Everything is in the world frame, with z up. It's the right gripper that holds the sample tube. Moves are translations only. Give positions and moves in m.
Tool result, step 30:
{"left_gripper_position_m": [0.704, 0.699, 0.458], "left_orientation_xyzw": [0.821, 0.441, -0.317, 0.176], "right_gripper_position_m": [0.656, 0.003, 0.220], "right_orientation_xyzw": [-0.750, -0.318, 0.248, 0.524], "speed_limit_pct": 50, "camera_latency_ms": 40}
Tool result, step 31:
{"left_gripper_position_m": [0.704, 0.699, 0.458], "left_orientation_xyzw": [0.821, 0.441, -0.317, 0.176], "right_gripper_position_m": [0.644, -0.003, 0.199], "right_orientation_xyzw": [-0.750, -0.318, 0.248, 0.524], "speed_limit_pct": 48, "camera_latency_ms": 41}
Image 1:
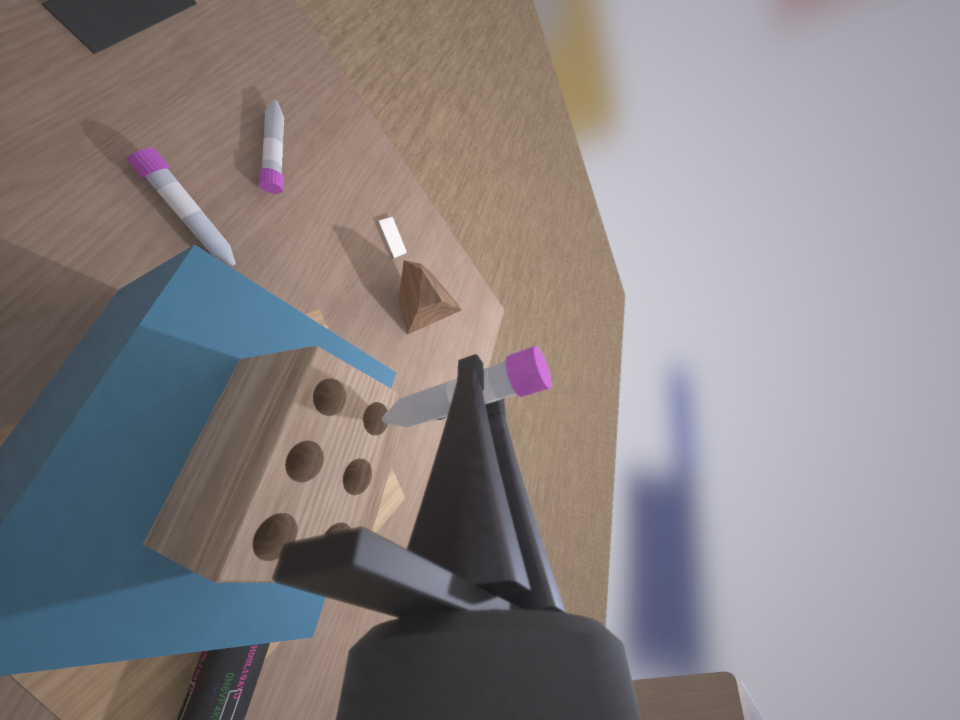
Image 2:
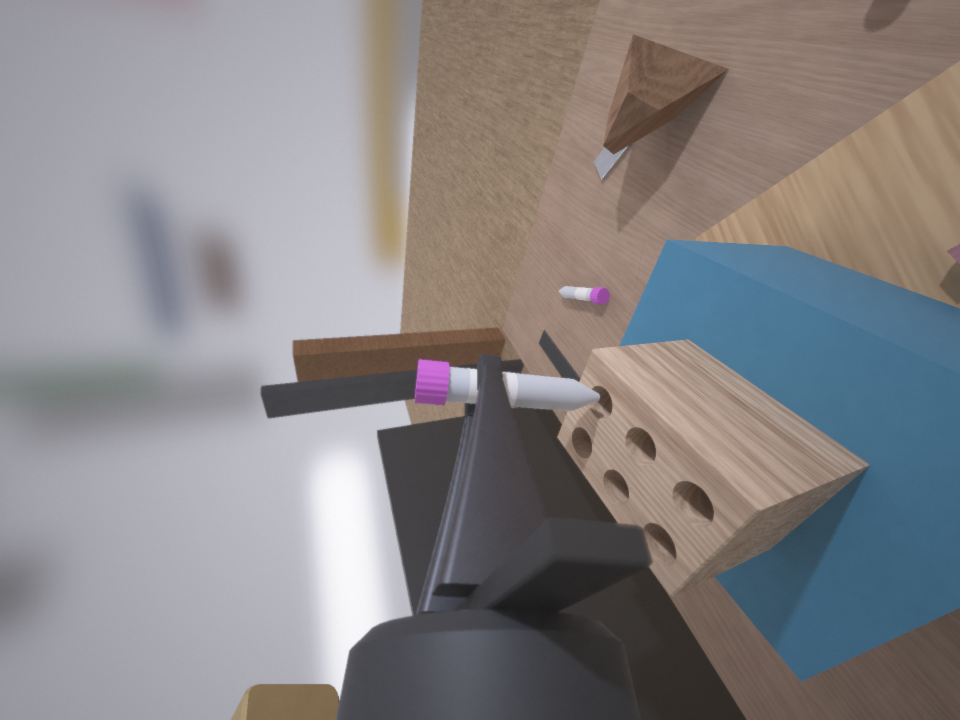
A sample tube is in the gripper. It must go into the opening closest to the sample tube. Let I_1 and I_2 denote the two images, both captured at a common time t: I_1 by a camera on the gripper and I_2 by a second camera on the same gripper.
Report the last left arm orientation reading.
[0.821, 0.441, -0.317, 0.176]

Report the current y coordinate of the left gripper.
0.699

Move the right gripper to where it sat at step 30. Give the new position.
[0.656, 0.003, 0.220]

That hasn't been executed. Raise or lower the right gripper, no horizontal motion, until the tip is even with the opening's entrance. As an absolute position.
[0.644, -0.003, 0.197]
